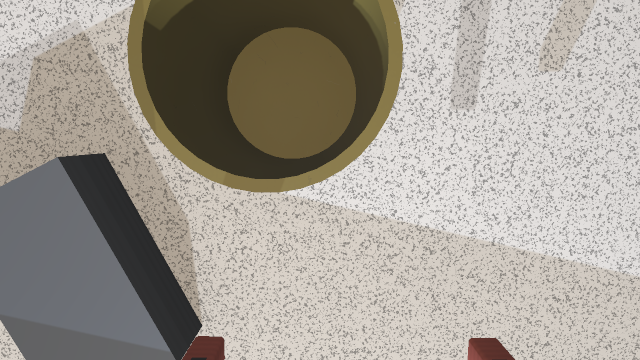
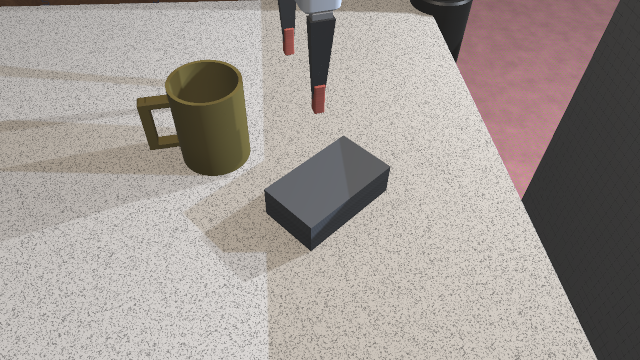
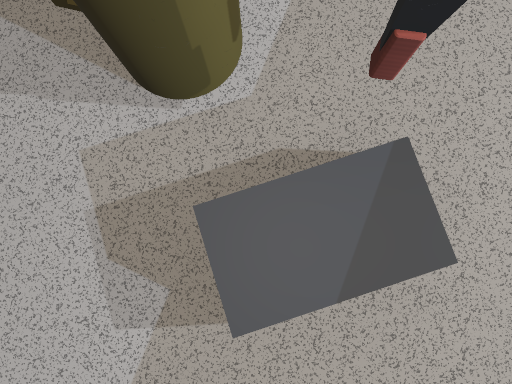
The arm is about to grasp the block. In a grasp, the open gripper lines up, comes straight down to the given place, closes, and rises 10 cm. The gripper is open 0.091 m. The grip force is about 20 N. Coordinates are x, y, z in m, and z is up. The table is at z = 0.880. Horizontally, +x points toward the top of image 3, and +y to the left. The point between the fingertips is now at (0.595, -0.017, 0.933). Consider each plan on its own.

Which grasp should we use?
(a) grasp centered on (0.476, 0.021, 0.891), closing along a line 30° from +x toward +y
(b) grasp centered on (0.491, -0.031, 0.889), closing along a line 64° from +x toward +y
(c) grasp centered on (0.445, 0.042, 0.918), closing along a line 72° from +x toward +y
(a)

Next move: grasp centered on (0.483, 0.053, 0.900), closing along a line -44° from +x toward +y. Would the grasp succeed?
No

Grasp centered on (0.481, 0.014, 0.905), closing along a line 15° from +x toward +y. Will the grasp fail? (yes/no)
no

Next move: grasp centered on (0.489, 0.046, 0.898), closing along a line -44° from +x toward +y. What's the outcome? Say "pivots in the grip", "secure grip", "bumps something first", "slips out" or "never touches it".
slips out

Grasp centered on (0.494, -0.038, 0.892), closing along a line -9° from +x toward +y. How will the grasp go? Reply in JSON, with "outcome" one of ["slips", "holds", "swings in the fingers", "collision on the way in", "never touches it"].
{"outcome": "slips"}

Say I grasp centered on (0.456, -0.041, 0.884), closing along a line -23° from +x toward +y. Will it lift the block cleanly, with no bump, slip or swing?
No.

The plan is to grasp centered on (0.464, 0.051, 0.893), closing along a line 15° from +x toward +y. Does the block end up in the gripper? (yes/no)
yes

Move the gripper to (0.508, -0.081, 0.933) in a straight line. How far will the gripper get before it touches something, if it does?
All the way

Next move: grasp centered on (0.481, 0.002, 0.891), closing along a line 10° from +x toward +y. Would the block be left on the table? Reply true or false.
false

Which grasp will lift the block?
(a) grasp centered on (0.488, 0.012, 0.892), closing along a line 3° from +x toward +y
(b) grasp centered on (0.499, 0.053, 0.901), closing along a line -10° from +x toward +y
(a)

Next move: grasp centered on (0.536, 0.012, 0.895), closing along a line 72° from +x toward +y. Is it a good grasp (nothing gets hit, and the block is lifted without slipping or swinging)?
No.

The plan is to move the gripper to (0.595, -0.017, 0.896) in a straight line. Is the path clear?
Yes

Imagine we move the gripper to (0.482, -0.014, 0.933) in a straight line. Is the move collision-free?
Yes.

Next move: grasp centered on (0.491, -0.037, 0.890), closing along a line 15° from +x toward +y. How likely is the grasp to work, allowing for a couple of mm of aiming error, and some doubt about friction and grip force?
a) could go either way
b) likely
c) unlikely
a
